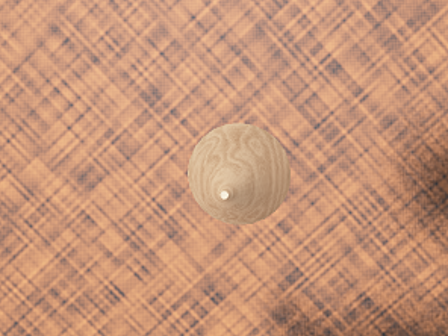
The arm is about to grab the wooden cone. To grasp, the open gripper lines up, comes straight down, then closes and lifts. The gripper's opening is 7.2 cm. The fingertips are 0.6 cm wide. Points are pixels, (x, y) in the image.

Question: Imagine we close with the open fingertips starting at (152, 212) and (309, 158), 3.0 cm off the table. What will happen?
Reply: It's held firmly, and lifts cleanly.
